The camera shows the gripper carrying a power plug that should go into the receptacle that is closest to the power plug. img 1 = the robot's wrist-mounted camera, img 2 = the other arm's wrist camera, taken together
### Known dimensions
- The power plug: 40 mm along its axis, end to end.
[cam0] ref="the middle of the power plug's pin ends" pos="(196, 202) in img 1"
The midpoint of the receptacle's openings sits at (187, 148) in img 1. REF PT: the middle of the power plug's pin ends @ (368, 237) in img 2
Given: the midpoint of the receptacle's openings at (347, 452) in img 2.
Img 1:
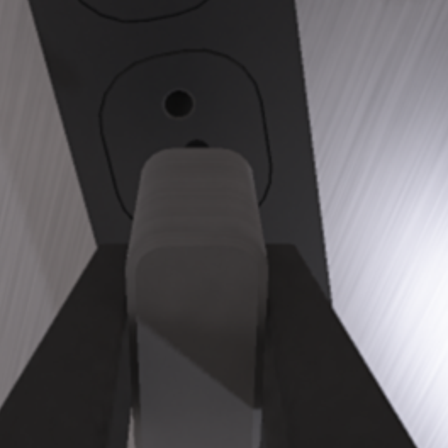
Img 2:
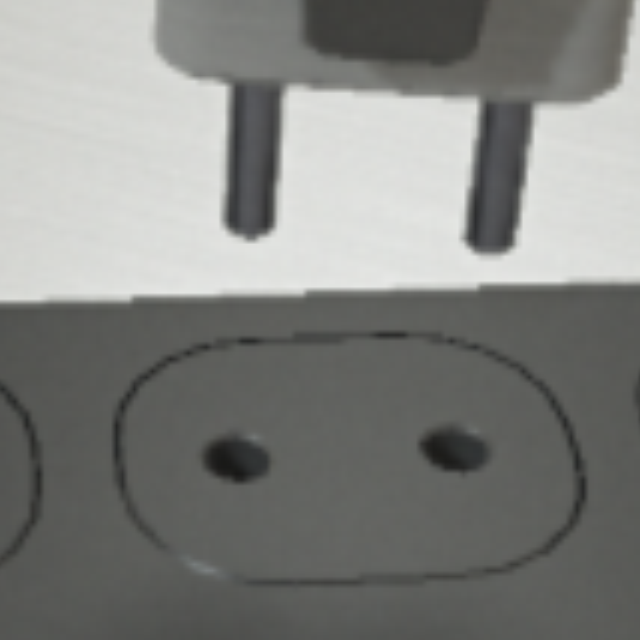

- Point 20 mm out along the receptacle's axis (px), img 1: (195, 195)
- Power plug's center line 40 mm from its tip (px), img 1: (196, 367)
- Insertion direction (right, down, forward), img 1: [-0.08, -0.38, 0.92]
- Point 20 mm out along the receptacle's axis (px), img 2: (368, 260)
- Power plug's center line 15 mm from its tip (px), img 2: (385, 62)
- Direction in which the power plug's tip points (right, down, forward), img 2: [-0.04, 0.77, 0.64]
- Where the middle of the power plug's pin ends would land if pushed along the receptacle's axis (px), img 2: (345, 452)
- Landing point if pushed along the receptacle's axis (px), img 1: (188, 149)

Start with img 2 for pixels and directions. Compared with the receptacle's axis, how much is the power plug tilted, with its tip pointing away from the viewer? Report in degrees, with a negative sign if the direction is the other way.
-5

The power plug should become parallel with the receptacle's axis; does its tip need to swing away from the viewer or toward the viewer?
Away

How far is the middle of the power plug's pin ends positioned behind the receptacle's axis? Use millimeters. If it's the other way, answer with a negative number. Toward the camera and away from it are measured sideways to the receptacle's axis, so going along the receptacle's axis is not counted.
0.0

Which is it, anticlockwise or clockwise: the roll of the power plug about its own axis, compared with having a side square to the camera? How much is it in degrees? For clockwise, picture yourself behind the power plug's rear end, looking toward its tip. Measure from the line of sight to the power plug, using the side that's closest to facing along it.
Anticlockwise, 2°

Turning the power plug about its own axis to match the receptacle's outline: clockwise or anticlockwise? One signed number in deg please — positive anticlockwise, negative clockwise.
10

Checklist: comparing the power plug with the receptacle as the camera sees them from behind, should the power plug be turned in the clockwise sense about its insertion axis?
No
